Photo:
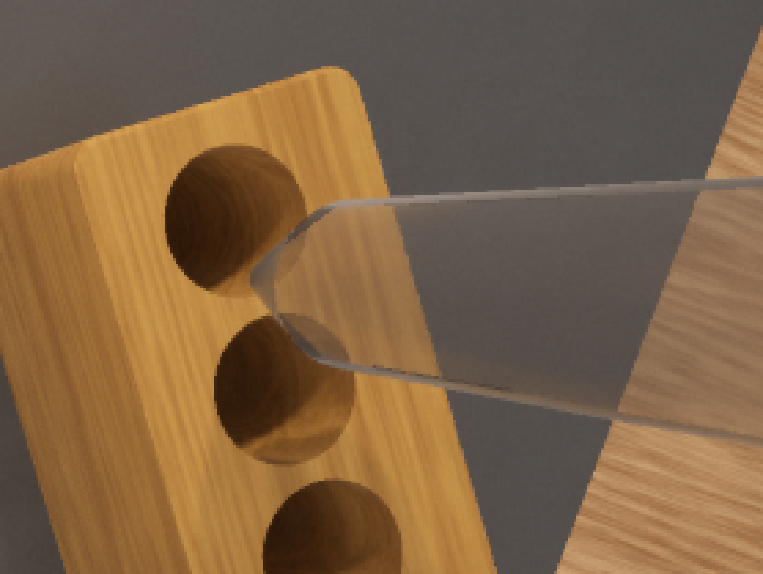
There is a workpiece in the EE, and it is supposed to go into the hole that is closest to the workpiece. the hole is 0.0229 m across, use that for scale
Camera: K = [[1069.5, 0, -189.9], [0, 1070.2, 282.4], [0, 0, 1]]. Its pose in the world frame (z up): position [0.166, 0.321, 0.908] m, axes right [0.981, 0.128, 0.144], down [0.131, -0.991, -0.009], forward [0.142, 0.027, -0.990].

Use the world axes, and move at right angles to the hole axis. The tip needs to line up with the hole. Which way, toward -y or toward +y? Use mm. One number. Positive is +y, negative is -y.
+8.8
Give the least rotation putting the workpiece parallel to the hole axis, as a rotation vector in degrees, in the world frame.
[-3, -1, 0]
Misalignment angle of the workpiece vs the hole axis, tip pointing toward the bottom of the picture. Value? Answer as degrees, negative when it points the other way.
-3
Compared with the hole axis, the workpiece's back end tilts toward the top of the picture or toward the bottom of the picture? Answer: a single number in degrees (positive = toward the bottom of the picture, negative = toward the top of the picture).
+3
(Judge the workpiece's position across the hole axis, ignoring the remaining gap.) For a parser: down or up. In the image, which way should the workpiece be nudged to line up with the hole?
up
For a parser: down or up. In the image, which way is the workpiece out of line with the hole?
down
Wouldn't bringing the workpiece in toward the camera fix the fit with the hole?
No
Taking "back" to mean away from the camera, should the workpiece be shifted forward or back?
back
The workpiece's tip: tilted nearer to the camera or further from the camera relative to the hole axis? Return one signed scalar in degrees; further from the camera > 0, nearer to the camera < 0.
0
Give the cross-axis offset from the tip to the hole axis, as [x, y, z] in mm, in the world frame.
[0.2, 8.8, 0.0]
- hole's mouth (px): (236, 220)
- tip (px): (266, 278)
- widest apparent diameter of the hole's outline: 154 px
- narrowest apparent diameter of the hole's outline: 142 px
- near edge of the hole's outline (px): (164, 225)
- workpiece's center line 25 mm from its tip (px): (388, 286)
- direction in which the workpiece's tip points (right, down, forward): [-0.15, -0.04, 0.99]
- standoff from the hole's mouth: 10.0 mm
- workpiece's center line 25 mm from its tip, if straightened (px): (388, 276)
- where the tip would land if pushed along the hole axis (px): (228, 279)
